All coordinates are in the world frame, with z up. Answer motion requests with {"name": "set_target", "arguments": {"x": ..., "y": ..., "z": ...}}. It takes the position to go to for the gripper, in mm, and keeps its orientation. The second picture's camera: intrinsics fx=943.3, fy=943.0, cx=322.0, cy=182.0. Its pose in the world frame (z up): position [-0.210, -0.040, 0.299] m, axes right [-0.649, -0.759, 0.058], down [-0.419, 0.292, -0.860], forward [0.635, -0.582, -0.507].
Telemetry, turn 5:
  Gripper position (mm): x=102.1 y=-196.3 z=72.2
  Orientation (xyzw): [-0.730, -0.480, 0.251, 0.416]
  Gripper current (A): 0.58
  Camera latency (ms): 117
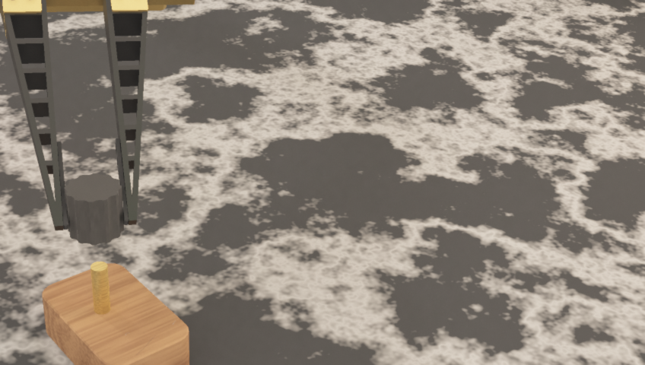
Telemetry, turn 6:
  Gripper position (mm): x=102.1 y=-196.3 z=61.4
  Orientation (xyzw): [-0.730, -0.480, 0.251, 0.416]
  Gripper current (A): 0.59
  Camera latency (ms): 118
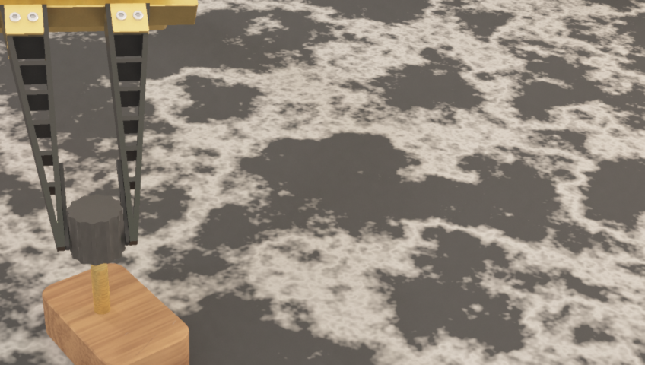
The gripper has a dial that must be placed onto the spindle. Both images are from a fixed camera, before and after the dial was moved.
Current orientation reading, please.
[-0.730, -0.480, 0.251, 0.416]

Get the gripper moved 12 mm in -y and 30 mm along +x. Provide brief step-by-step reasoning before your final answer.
Now at x=102.1 y=-196.3 z=61.4
Move by x=30.0 y=-12.0 z=0.0
x: 102.1 + 30.0 = 132.1
y: -196.3 - 12.0 = -208.3
z: 61.4 + 0.0 = 61.4
So: {"name": "set_target", "arguments": {"x": 132.1, "y": -208.3, "z": 61.4}}

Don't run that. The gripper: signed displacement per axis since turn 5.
x=0.0 y=0.0 z=-10.8

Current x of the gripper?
102.1

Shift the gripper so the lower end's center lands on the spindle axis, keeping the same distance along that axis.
{"name": "set_target", "arguments": {"x": 100.7, "y": -195.5, "z": 61.4}}
